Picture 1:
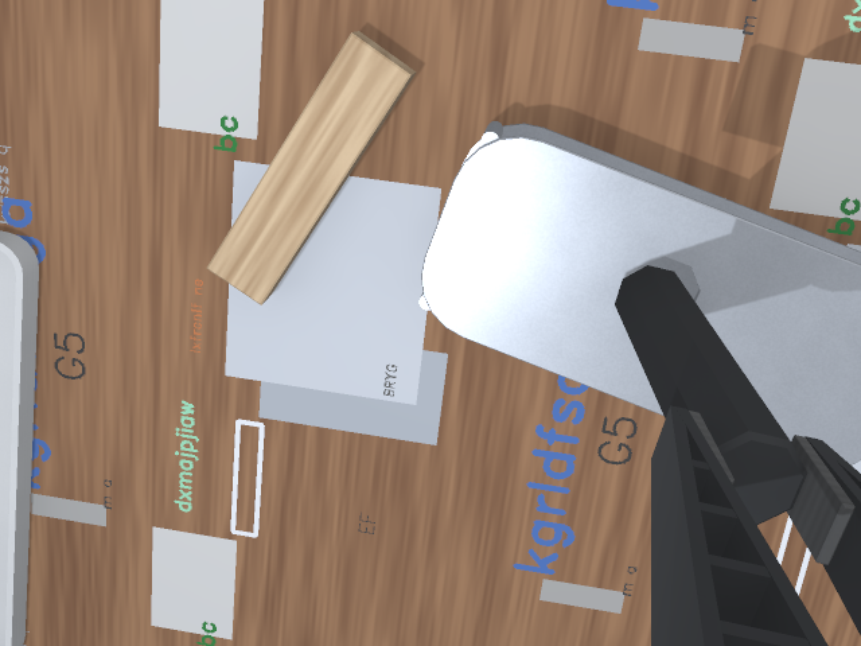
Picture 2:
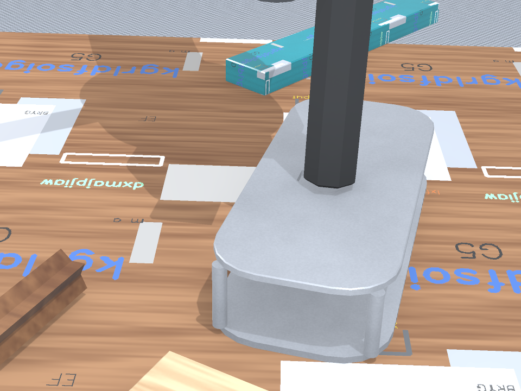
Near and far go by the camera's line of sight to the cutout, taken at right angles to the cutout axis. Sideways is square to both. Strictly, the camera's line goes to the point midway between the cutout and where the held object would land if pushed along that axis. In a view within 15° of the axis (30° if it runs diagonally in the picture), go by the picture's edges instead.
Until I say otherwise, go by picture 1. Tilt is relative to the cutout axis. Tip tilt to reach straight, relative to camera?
4° away from the camera.

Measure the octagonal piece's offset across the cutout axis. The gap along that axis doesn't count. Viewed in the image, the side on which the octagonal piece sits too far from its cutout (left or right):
Left

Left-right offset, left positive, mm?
4.1 mm

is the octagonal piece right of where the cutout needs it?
no

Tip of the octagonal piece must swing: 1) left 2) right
2

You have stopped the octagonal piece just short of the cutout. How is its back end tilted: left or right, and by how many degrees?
Right, 4°
